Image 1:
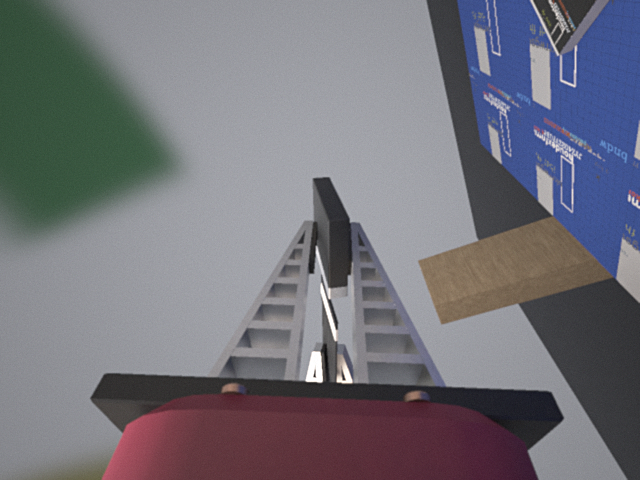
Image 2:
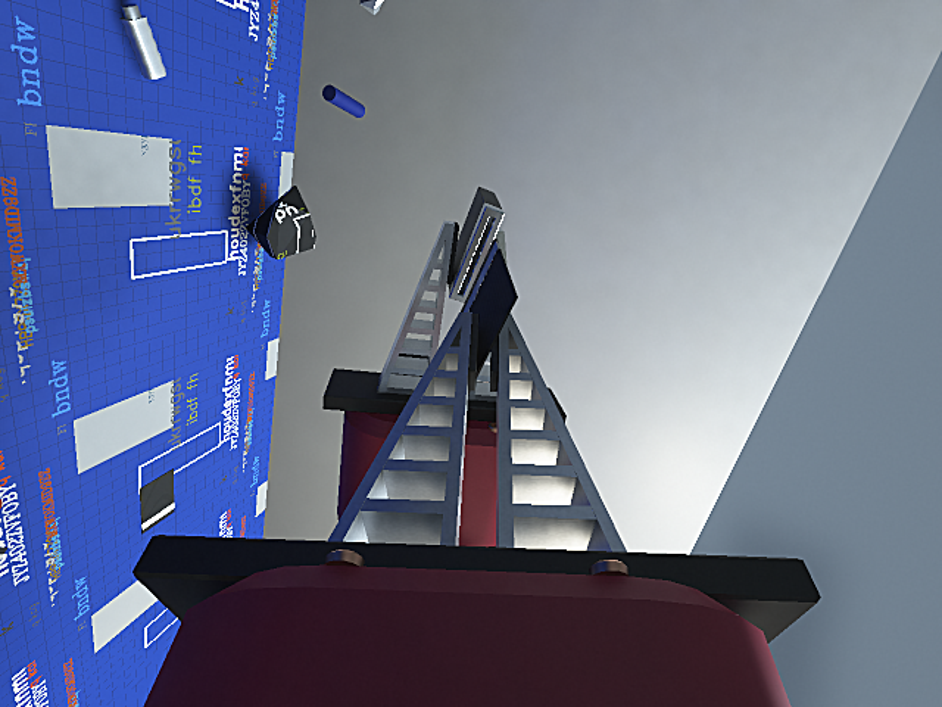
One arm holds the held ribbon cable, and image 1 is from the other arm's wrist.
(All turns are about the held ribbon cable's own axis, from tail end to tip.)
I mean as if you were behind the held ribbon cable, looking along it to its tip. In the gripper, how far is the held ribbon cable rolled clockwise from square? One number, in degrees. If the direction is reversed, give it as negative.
22.2
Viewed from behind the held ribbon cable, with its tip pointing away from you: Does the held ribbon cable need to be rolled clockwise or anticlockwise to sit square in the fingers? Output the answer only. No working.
Anticlockwise
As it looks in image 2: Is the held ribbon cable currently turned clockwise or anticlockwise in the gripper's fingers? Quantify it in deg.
Clockwise, 22.2°
